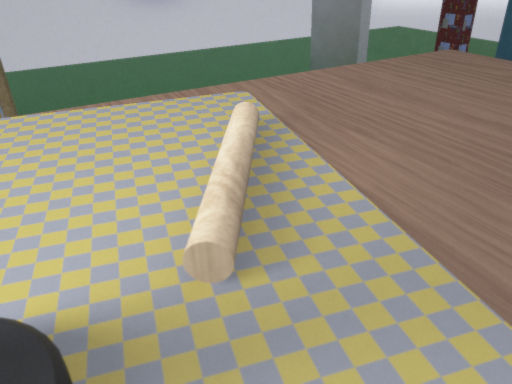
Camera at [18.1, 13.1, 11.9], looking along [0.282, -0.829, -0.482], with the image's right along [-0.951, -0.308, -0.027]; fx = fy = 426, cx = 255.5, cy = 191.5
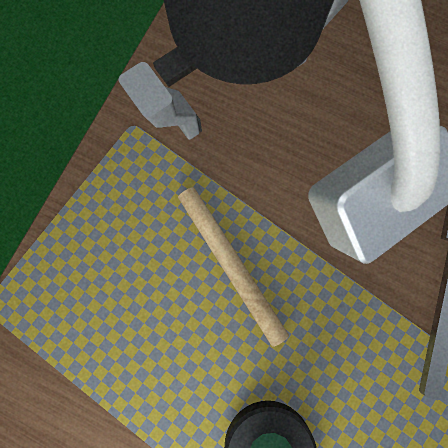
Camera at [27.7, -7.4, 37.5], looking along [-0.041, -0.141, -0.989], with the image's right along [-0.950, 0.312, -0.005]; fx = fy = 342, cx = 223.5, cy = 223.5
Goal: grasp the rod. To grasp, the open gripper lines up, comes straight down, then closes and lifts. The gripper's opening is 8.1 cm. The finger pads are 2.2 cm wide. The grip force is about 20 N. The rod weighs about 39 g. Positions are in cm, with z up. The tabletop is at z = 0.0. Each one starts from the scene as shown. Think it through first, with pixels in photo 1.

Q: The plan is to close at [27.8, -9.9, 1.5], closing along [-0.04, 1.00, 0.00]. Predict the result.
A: Open fingertips: [202, 174] and [246, 124]
Their height above the table: 1.5 cm
Way in: a finger hits the rod at [241, 115].
Answer: A finger hits the rod on the way in.

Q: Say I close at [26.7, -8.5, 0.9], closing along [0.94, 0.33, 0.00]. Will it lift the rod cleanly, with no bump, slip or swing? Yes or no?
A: Open fingertips: [168, 167] and [303, 163]
Their height above the table: 0.9 cm
Way in: clear.
The fingers overlap it by 1.2 cm from their tips.
Width at the pads: 2.2 cm
Once gripped, the pads press on it head-on.
Weight: about 39 g
Center of mass: [233, 165], 0.2 cm horizontally from the middle of where it's gripped
The pads can hold that.
Answer: Yes

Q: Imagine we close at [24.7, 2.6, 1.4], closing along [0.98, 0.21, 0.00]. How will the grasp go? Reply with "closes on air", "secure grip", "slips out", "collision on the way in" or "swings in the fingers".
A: Open fingertips: [77, 280] and [293, 290]
Their height above the table: 1.4 cm
Way in: clear.
Between the pads: nothing. They close 0.6 cm to the side of it.
Answer: closes on air

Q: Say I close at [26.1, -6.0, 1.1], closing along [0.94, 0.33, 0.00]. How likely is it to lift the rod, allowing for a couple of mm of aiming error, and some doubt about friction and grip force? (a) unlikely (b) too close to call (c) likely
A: Open fingertips: [156, 185] and [304, 180]
Their height above the table: 1.1 cm
Way in: clear.
The fingers overlap it by 1.1 cm from their tips.
Width at the pads: 2.2 cm
Once gripped, the pads press on it about 5° from head-on.
Weight: about 39 g
Center of mass: [233, 165], 2.2 cm horizontally from the middle of where it's gripped
The pads can hold that.
Answer: c

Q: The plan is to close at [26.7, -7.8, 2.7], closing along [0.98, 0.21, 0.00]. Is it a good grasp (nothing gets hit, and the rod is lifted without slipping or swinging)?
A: Open fingertips: [161, 141] and [302, 143]
Their height above the table: 2.7 cm
Way in: clear.
Between the pads: nothing. They close 0.6 cm short of it.
Answer: No.

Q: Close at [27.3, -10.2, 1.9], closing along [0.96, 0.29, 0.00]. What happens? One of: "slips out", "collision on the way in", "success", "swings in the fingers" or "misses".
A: Open fingertips: [171, 140] and [299, 138]
Their height above the table: 1.9 cm
Way in: clear.
The fingers overlap it by 0.2 cm from their tips.
They meet a corner or a slope.
That's too steep for friction to hold.
Answer: slips out
